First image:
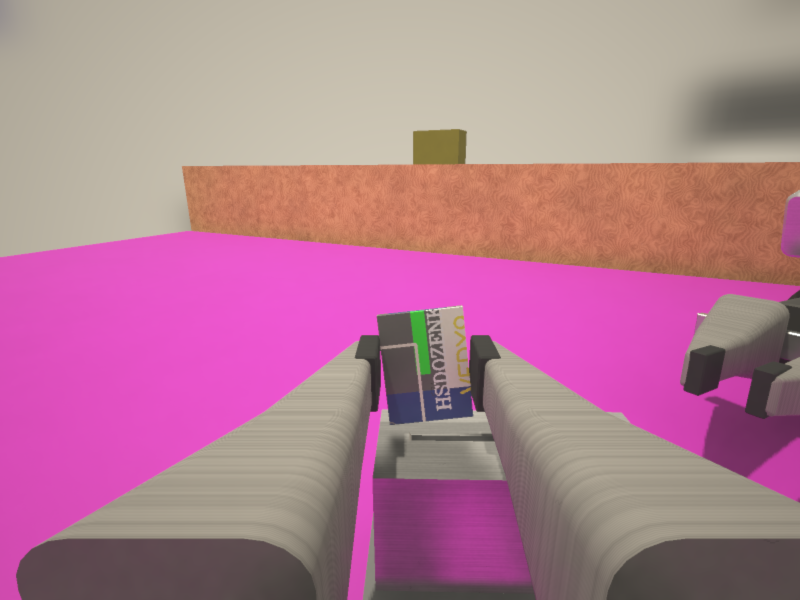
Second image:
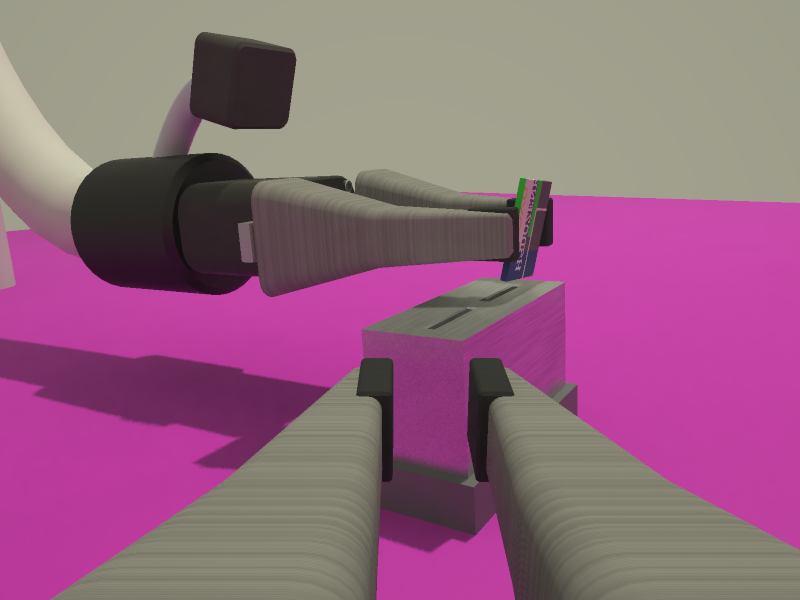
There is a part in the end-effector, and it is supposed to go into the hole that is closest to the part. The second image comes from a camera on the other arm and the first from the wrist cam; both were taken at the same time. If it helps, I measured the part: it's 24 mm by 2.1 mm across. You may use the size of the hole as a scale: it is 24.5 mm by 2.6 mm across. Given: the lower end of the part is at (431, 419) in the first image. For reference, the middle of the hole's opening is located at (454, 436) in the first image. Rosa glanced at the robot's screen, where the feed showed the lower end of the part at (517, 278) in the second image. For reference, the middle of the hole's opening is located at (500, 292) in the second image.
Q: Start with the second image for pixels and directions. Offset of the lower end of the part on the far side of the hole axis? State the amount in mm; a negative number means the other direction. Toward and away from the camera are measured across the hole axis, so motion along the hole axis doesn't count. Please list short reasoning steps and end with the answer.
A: The second image: leading end at (517, 278), hole at (500, 292)
The first image: leading end at (431, 419), hole at (454, 436)
Let g be the gap along the axis, d the offset away from the second image's camera, and s the offset to the right in the second image
s ≈ 5.3 mm
In the second image it looks 4.6 mm out along the axis: 0.98 g + 0.21 d = 4.6
In the first image it looks -6.8 mm across the axis (right is positive): -0.86 d - 0.5 s = -6.8
Solving: g = 3.7 mm, d = 4.8 mm
So: 4.8
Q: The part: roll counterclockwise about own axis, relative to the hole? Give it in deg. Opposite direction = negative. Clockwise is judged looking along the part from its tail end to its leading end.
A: 1
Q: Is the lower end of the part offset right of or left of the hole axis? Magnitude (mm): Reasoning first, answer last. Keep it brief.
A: Leading end at (517, 278), hole at (500, 292)
Gap along the axis ≈ 3.6 mm
Pushed straight in, it lands at (517, 289)
Its miss has a component of 16.4 px right
Scale that way ≈ 3.13 px/mm
Offset = 16.4 / 3.13 = 5.2 mm
So: 5.2 mm right
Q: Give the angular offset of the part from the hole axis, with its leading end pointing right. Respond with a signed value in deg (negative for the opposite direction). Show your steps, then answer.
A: Leading end at (517, 278)
30 mm back along its center line: (535, 185)
If it were straight, that would be at (515, 184)
The difference has a component of 20.4 px right
At about 3.23 px/mm, that's 20.4 / 3.23 = 6.3 mm
Its tail end leans asin(6.3 / 30) = 12° that way, so its leading end points left
So: -12
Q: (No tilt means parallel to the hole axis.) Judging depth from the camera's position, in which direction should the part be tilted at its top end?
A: Toward the camera's position
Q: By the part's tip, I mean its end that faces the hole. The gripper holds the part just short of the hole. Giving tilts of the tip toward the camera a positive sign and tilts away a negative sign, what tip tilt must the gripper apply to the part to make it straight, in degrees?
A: -2°
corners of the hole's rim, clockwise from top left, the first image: (411, 433), (497, 434), (499, 440), (411, 439)
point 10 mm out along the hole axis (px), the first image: (455, 405)
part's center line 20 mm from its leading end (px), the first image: (423, 352)
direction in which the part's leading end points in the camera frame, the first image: [0.11, 0.99, 0.11]
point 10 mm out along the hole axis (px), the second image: (500, 261)
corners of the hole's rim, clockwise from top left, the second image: (480, 300), (512, 284), (519, 285), (488, 301)
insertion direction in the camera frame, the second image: [0.06, 0.97, 0.22]
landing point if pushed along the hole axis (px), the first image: (431, 430)
